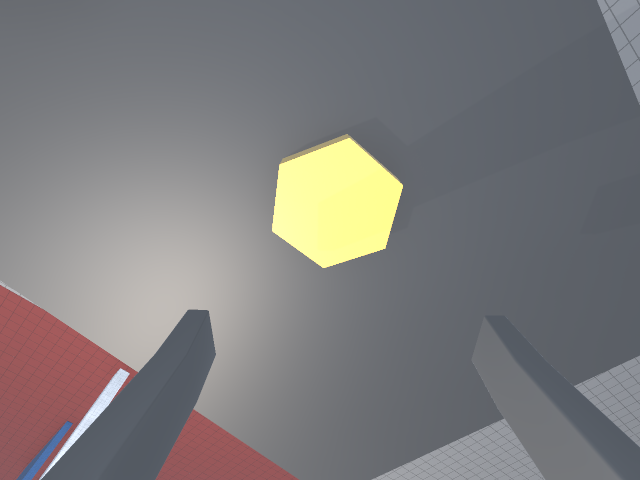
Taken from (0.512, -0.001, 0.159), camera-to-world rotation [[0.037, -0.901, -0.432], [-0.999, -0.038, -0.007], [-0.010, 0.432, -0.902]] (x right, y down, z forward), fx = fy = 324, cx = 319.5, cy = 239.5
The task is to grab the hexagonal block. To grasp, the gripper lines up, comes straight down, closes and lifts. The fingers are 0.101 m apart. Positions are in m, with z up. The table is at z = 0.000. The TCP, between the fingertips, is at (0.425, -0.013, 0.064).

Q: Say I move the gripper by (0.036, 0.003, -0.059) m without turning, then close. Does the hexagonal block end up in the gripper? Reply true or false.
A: true

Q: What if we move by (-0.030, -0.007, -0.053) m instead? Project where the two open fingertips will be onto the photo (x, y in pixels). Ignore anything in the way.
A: (258, 311) and (435, 314)

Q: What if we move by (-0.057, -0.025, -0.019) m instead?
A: (285, 395) and (483, 399)
